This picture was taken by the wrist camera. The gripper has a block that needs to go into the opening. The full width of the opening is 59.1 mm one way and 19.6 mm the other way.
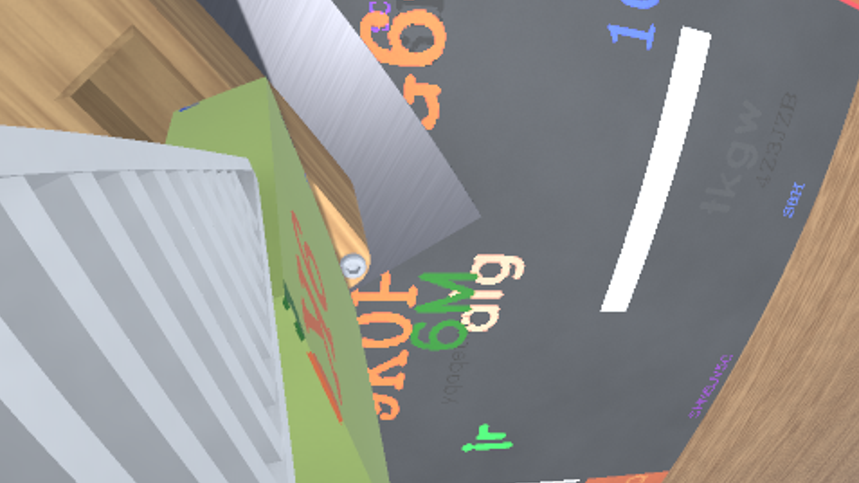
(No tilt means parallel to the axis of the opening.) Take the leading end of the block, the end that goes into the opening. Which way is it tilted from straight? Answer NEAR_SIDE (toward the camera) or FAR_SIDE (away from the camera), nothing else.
NEAR_SIDE
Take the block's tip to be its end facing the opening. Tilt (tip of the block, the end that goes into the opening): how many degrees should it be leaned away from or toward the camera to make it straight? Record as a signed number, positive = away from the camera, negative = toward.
2.5°
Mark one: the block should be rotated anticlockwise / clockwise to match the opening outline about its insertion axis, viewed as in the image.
anticlockwise
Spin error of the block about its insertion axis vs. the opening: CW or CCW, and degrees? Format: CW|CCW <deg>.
CW 18.1
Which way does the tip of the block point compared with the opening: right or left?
Left
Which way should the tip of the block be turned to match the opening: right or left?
Right
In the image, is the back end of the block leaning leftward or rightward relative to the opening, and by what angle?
Rightward, 2.8°
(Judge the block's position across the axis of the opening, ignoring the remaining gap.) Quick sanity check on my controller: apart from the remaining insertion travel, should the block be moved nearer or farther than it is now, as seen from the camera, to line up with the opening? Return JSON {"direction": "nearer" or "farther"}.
{"direction": "nearer"}
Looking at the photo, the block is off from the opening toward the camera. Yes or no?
No
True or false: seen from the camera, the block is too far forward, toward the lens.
False
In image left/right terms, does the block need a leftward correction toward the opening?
Yes
